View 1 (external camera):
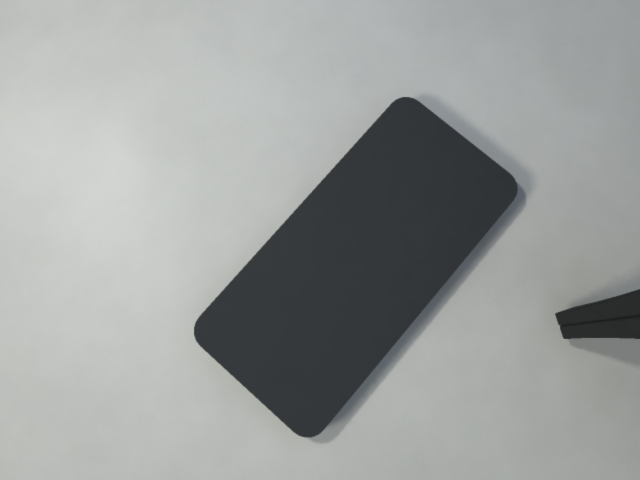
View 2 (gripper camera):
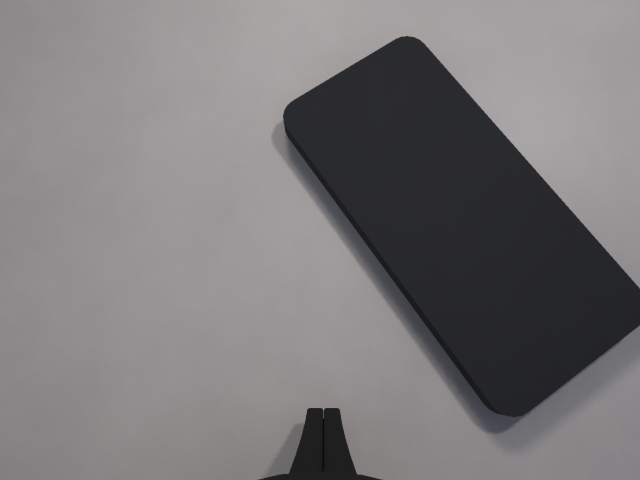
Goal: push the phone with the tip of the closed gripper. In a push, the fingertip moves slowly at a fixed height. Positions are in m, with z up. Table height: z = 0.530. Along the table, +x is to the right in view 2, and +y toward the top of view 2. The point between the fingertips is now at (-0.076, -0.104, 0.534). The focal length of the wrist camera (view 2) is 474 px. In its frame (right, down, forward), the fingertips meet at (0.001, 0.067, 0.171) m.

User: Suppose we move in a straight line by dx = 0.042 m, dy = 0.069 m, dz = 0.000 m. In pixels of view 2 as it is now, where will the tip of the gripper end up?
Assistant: (427, 241)

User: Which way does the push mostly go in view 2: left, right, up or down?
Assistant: up

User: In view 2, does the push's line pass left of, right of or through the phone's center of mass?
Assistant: Through it

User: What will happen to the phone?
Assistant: It slides along with almost no turn.

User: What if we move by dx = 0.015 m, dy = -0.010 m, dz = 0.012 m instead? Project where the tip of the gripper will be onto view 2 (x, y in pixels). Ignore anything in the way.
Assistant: (369, 462)
